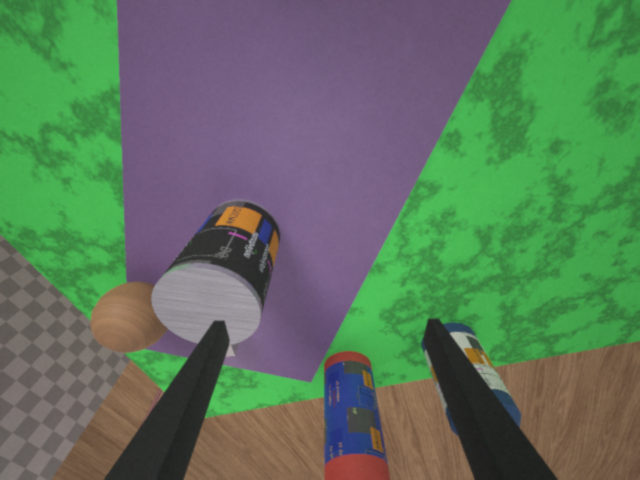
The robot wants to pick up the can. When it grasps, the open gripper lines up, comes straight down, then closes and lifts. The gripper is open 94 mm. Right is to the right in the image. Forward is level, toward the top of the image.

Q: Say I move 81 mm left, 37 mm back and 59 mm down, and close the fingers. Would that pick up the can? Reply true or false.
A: true

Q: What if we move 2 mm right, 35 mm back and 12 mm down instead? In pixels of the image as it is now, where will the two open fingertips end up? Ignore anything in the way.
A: (247, 355) and (410, 354)

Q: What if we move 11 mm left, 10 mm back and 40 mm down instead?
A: (230, 290) and (383, 288)

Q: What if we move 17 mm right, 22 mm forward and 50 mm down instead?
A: (273, 237) and (434, 235)

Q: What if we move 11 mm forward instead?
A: (223, 313) and (430, 311)

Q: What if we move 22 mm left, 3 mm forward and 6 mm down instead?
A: (184, 315) and (376, 313)

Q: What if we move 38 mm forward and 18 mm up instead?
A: (194, 296) and (462, 293)

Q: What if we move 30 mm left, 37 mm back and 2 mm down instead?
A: (185, 374) and (356, 373)

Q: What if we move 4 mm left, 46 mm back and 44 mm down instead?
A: (251, 326) and (386, 325)
